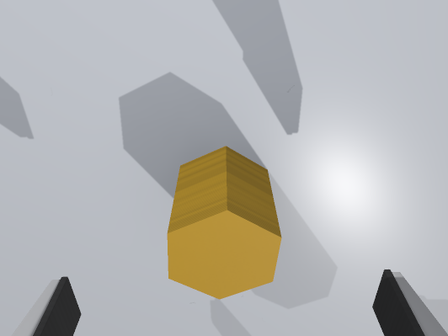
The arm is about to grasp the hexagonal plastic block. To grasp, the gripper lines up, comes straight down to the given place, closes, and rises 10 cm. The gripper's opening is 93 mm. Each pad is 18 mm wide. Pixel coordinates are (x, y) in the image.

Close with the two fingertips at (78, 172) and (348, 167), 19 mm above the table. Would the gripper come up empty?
Yes
